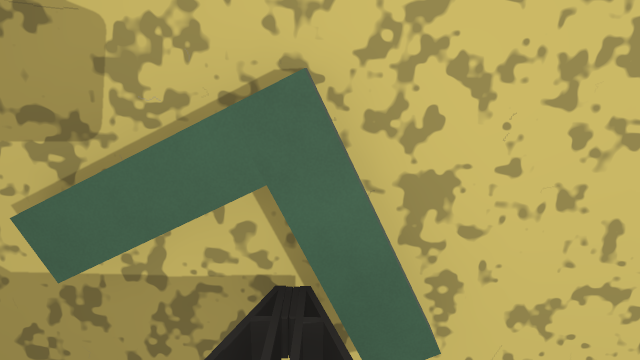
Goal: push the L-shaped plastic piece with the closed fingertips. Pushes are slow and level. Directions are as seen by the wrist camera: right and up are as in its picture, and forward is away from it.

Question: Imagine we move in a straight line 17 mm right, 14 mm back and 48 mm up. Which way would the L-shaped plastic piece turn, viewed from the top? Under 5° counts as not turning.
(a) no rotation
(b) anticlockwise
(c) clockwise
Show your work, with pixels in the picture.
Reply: The push goes from [293, 304] to [343, 164].
In the picture, it goes mostly up.
The center of mass is at [259, 215].
The push's line passes right of the center of mass.
Pushing up, right of the center of mass, turns it counterclockwise.
Answer: b
